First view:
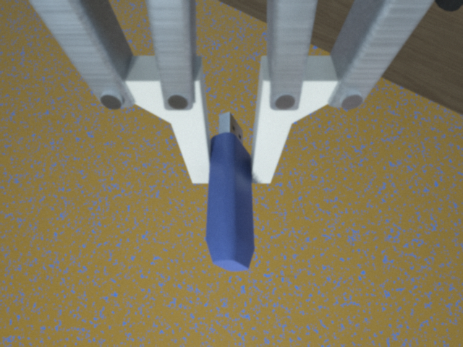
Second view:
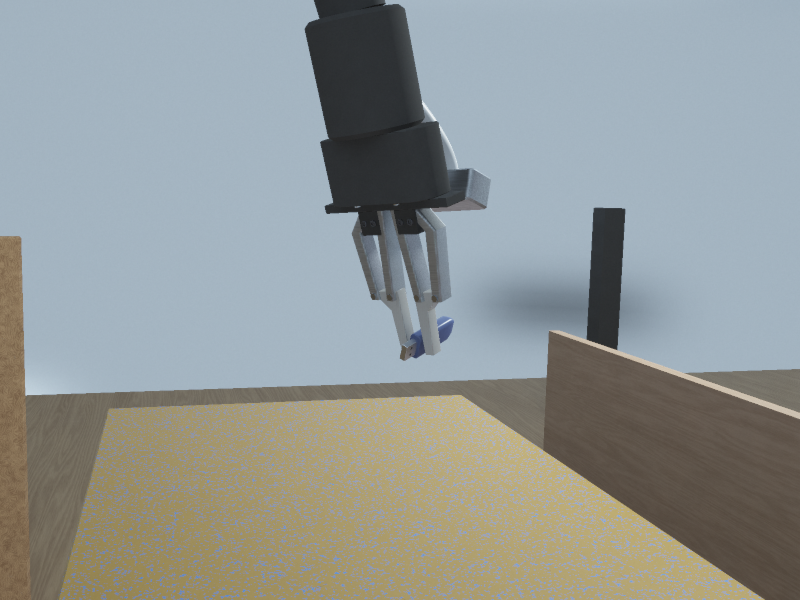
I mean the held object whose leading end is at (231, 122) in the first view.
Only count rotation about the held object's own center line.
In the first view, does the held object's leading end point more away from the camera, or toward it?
Away
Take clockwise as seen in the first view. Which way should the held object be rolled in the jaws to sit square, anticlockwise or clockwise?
Clockwise
